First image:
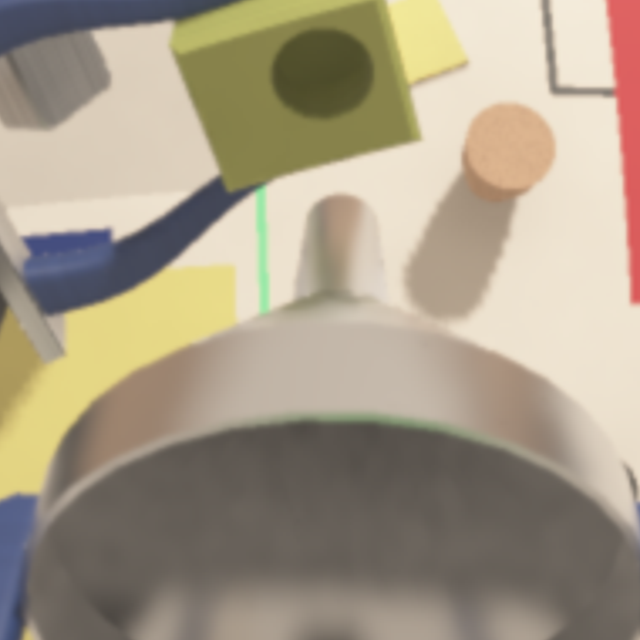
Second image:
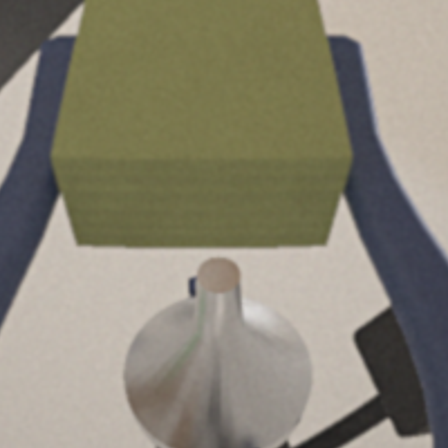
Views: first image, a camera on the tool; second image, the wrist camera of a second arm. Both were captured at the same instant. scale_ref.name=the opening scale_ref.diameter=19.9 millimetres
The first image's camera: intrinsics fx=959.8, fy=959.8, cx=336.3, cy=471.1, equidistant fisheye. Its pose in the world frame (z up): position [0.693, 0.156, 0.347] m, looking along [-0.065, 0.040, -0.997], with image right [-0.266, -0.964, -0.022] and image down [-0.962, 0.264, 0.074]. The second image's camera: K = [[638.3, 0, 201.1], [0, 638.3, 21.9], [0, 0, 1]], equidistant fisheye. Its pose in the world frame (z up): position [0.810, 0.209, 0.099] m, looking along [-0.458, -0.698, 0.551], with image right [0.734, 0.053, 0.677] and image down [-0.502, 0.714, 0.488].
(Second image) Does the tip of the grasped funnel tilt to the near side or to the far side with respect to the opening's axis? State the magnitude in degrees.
4.0 degrees to the far side
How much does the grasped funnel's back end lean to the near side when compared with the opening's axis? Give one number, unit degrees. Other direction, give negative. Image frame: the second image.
4.0
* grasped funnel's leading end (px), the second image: (218, 274)
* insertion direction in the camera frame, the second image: [0.00, -0.77, -0.63]
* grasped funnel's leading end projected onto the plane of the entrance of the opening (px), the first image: (322, 70)
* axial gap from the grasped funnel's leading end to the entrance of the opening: 56.2 mm
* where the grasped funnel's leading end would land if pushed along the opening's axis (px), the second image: (225, 118)
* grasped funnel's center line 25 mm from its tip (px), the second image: (218, 322)
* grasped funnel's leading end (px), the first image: (341, 224)
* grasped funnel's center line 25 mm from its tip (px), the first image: (339, 333)
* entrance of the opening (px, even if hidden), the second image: (220, 119)
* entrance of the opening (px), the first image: (322, 75)
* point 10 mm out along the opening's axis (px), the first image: (325, 96)
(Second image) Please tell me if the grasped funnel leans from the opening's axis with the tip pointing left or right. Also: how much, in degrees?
1.2 degrees left
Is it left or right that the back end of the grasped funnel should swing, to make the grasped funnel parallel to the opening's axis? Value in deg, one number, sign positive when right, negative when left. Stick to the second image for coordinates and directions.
-1.2
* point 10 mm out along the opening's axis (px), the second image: (218, 156)
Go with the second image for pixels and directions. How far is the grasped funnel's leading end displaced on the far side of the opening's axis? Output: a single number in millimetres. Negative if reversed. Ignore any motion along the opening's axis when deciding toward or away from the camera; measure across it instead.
0.3
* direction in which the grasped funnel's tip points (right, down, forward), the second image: [-0.02, -0.82, -0.58]
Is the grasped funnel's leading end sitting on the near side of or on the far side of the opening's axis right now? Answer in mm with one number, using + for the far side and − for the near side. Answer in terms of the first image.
-1.0
